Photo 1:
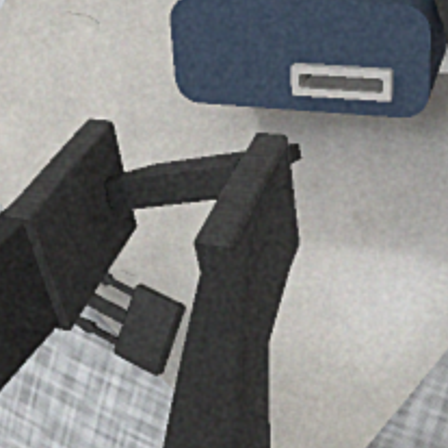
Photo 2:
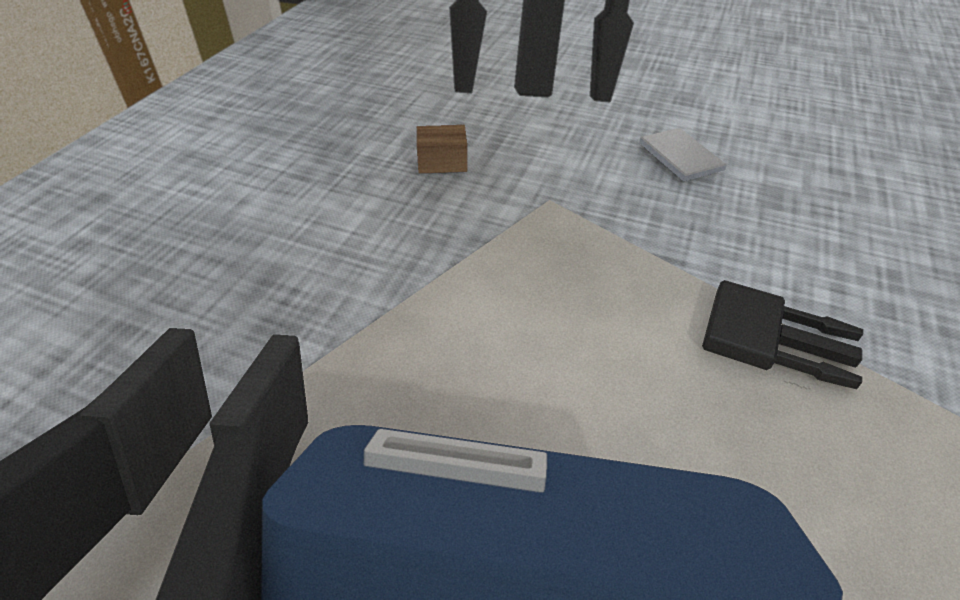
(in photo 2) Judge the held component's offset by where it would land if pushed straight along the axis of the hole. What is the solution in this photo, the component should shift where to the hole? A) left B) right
A
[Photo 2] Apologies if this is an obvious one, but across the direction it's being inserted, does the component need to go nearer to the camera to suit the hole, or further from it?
further
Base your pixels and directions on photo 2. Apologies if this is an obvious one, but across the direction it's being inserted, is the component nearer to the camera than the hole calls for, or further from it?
nearer
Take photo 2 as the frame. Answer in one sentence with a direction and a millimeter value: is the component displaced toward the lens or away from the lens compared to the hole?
It is displaced 3.6 mm toward the lens.
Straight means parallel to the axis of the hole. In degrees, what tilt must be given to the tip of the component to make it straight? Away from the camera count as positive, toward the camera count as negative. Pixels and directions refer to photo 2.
-18°
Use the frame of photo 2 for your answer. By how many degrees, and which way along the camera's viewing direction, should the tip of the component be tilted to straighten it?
18° toward the camera
